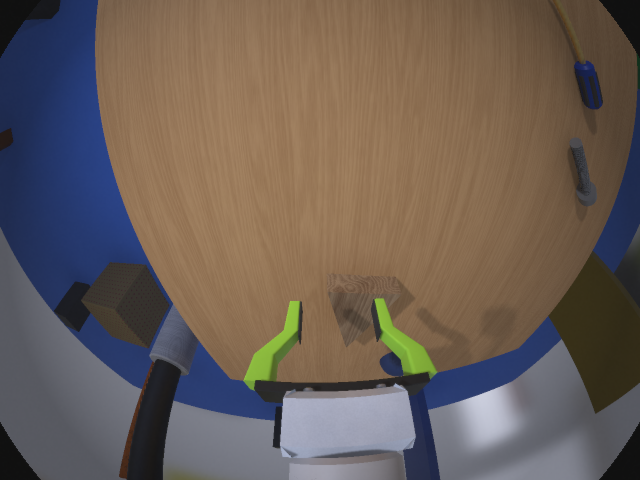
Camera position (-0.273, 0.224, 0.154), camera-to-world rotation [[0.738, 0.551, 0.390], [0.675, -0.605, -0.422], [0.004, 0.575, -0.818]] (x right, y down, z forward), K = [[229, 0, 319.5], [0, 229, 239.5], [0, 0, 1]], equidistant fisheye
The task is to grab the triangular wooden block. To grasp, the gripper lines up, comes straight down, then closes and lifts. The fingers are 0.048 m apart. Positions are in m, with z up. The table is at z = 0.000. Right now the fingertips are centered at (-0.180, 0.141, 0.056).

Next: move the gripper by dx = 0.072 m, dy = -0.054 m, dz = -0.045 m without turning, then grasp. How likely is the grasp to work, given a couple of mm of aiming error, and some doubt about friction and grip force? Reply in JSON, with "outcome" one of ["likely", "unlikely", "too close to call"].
{"outcome": "too close to call"}
